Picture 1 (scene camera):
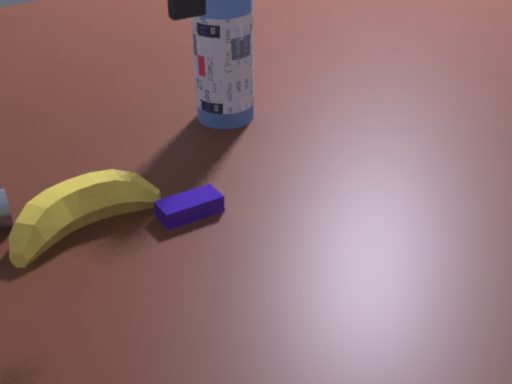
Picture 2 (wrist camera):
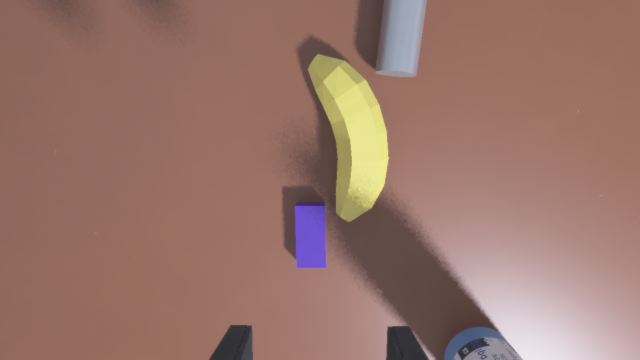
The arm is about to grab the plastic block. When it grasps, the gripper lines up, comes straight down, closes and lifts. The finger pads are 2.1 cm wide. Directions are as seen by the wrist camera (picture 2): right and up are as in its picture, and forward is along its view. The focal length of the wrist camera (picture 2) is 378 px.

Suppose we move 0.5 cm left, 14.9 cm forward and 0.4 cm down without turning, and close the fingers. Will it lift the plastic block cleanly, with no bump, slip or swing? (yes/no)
yes

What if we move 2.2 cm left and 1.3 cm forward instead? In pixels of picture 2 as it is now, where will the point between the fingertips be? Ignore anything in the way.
(263, 338)

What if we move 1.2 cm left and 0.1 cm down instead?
(287, 356)

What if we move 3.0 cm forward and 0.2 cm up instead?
(319, 316)

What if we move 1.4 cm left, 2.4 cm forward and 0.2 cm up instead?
(287, 321)

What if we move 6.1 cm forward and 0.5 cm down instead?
(319, 309)
